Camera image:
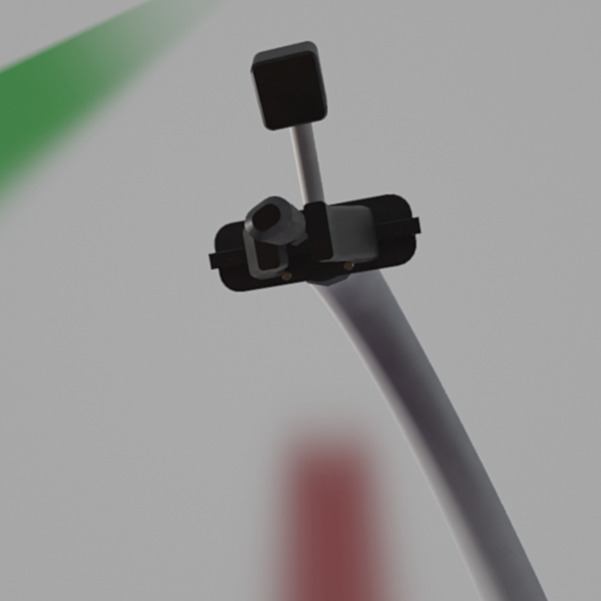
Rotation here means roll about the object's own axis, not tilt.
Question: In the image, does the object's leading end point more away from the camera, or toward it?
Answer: Toward
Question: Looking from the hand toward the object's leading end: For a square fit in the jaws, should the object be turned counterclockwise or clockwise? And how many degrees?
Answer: Counterclockwise, 26°
